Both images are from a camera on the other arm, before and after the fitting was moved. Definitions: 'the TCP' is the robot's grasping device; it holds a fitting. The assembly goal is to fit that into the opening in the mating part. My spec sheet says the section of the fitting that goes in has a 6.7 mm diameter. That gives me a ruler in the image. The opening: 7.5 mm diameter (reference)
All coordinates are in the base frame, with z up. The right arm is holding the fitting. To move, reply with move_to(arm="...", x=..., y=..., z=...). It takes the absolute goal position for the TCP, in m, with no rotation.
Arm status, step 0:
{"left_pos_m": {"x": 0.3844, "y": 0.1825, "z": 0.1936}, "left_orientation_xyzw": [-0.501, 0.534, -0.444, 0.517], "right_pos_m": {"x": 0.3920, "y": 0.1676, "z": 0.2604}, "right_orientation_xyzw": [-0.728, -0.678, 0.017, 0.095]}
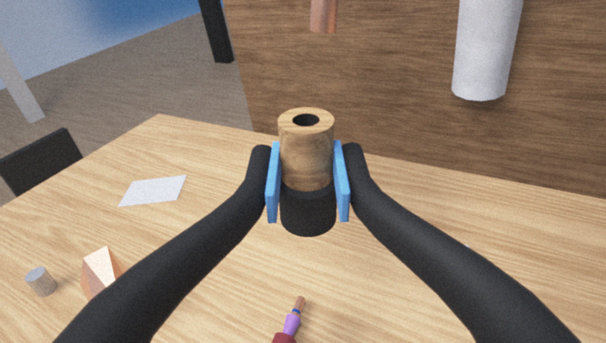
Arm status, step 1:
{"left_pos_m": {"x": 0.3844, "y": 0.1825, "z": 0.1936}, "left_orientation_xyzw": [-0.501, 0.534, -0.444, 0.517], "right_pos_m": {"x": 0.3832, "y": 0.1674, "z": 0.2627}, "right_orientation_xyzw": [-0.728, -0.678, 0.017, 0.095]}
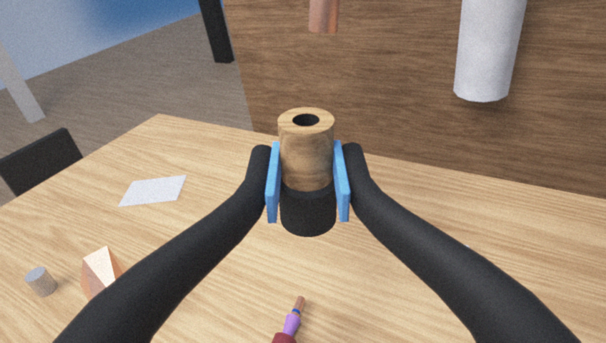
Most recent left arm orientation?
[-0.501, 0.534, -0.444, 0.517]
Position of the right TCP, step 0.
{"x": 0.3920, "y": 0.1676, "z": 0.2604}
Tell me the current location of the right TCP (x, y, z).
{"x": 0.3832, "y": 0.1674, "z": 0.2627}
